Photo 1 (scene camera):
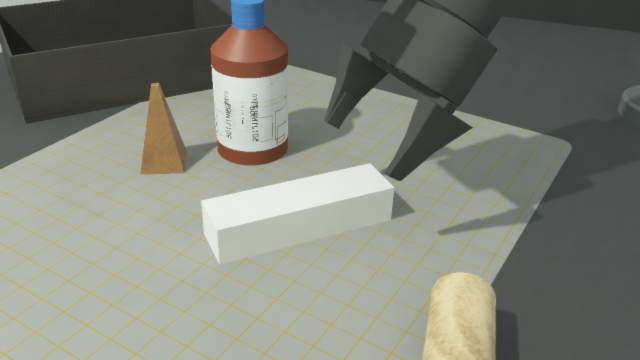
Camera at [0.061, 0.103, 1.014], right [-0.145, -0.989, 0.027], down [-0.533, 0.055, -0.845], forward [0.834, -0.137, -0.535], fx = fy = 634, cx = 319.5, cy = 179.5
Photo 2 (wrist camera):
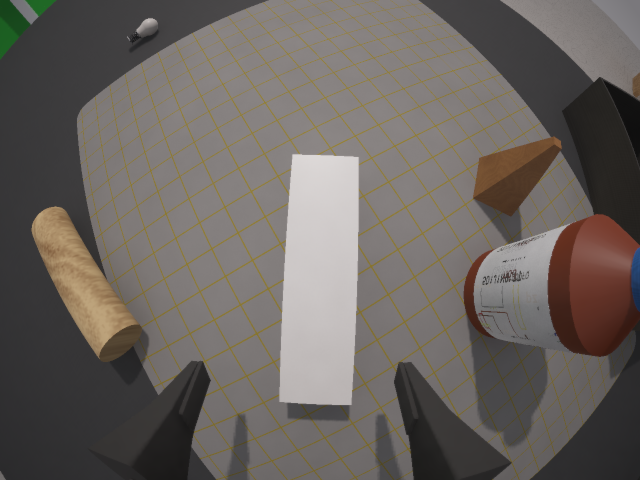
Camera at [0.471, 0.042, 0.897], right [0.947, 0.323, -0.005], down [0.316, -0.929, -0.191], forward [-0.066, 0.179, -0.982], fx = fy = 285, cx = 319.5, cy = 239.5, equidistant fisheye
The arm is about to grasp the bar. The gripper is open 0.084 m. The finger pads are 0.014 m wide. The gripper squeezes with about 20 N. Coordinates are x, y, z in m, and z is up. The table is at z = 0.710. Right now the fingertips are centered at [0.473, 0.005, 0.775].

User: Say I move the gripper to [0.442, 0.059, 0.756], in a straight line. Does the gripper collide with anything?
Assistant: No.

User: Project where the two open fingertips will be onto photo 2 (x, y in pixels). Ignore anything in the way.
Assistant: [202, 244] and [361, 242]
